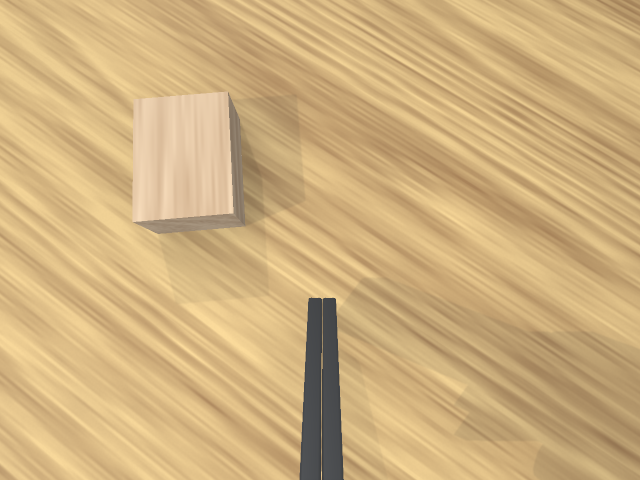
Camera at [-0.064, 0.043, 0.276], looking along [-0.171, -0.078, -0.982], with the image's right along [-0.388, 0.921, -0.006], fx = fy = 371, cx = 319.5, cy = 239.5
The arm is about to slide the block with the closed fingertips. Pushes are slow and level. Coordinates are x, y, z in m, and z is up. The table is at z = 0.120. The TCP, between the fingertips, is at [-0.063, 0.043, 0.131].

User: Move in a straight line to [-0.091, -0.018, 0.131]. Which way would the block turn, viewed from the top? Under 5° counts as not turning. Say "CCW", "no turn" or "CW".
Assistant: no turn

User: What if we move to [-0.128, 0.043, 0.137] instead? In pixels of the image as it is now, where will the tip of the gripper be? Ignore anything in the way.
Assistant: [385, 160]

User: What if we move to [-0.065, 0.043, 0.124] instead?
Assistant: [323, 309]

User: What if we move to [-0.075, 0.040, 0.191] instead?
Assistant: [327, 260]
